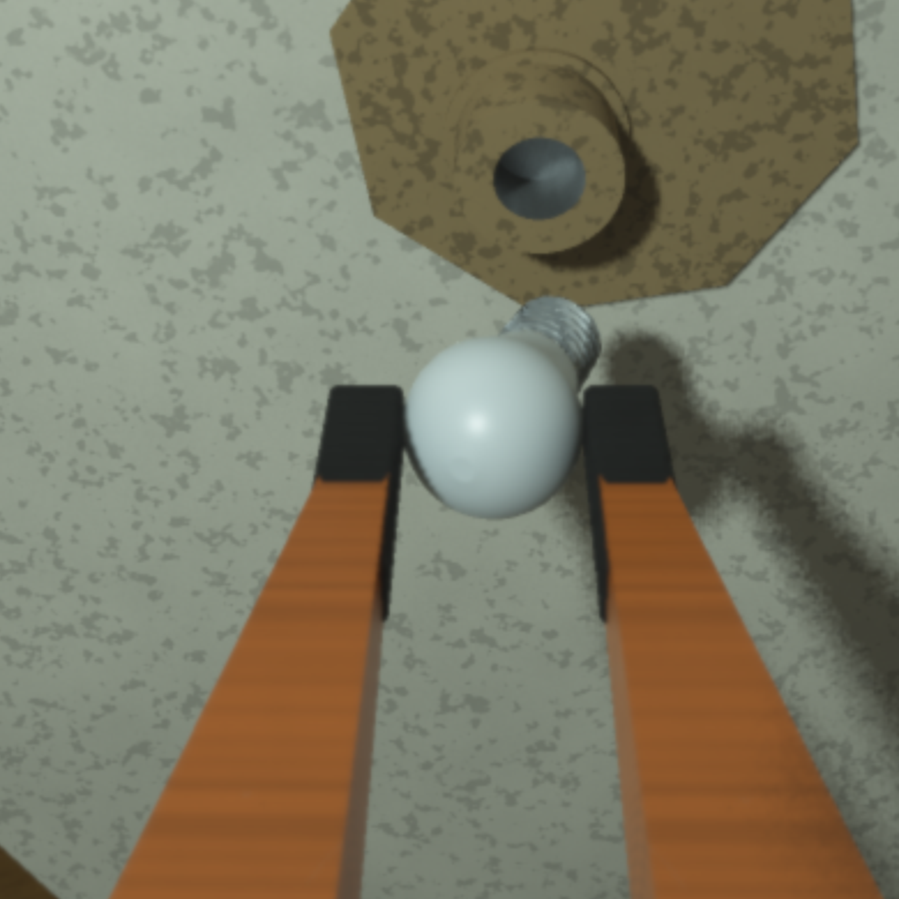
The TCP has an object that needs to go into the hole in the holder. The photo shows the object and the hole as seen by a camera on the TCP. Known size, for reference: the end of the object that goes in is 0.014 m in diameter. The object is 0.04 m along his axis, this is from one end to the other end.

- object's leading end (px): (556, 337)
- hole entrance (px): (539, 179)
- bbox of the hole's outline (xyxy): [493, 137, 585, 219]
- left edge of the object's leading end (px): (513, 335)
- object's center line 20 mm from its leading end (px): (514, 396)
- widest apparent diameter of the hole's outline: 93 px
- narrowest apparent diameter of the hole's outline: 82 px
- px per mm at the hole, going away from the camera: 5.7
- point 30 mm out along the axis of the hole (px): (546, 280)
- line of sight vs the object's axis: 29 deg
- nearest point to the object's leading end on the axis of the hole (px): (544, 247)
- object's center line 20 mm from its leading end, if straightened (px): (563, 422)
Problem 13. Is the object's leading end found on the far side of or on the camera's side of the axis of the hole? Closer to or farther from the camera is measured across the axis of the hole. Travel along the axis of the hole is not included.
far side
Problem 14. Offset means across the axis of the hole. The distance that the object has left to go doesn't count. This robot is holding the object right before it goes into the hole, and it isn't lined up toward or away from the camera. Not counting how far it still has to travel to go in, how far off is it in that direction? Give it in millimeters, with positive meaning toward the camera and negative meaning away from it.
-15.3 mm
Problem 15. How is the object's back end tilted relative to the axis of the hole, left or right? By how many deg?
18 deg left
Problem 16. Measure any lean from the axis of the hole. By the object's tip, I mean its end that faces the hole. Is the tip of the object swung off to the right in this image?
Yes.
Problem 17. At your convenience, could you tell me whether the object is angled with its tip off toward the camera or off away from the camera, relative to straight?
Away
